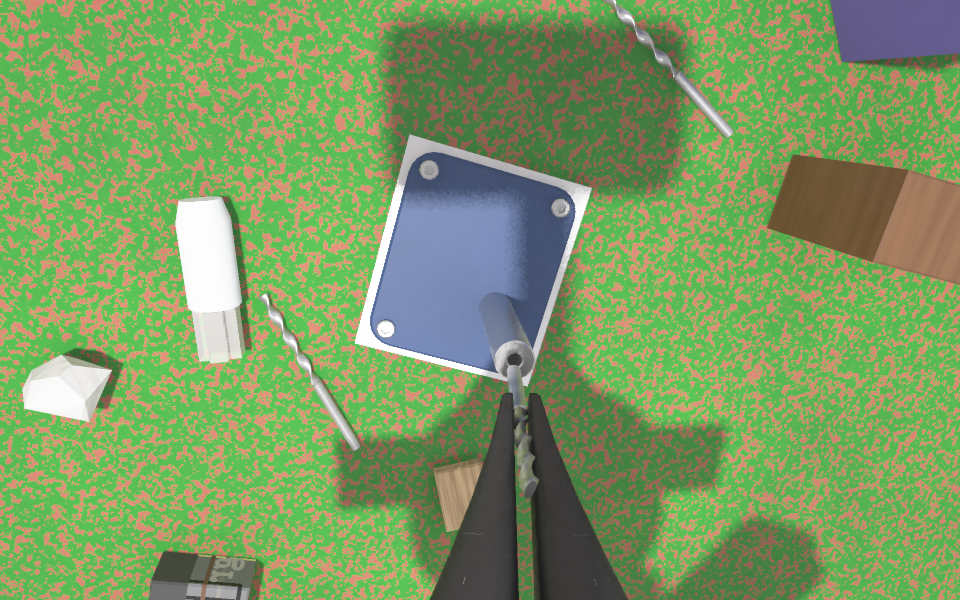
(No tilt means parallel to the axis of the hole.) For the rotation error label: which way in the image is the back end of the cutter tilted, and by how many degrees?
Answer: Left, 4°
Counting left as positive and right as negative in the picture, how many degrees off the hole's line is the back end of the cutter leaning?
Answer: 4°
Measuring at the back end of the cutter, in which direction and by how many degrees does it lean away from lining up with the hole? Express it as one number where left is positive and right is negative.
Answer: +4°
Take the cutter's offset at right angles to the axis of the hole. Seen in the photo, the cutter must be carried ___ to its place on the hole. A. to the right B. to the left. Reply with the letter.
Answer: A
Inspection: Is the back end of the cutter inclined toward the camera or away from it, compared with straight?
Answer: The back end is inclined 2° toward the camera.
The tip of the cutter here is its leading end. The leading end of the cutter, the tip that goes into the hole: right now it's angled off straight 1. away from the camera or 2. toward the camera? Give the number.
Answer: 1
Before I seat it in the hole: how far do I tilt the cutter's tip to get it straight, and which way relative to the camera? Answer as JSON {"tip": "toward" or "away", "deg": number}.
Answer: {"tip": "toward", "deg": 2}
